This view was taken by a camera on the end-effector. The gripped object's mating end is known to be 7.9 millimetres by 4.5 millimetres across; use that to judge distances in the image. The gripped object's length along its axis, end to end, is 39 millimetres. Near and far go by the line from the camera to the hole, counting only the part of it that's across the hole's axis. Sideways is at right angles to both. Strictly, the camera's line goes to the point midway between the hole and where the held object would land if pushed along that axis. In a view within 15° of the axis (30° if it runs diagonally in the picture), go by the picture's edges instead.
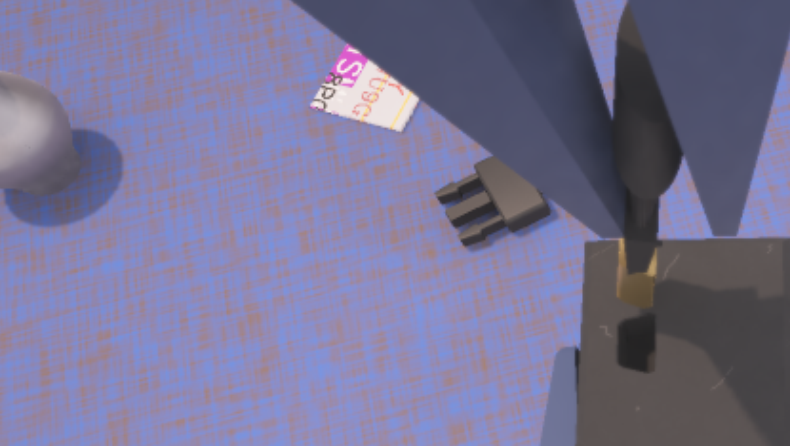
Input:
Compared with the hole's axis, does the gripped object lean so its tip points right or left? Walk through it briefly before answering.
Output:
Tip at (634, 289)
30 mm back along its center line: (650, 119)
If it were straight, that would be at (575, 157)
The difference has a component of 84.4 px right
At about 9.87 px/mm, that's 84.4 / 9.87 = 8.6 mm
Its tail end leans asin(8.6 / 30) = 17° that way, so its tip points left
Final answer: left

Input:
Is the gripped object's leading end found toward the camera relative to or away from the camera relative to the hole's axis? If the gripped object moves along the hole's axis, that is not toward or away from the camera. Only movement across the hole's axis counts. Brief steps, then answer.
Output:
Tip at (634, 289), hole at (636, 343)
Gap along the axis ≈ 2.8 mm
Pushed straight in, it lands at (638, 298)
Its miss has a component of 40.1 px away from the camera
Scale that way ≈ 6.96 px/mm
Offset = 40.1 / 6.96 = 5.8 mm
Final answer: away

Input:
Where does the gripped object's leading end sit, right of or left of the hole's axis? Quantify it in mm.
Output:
right, 2.7 mm

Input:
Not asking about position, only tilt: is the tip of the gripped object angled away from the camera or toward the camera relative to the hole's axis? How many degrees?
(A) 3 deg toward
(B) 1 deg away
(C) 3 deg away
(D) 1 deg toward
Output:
A

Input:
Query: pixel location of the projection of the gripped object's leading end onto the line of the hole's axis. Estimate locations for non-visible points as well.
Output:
(632, 334)
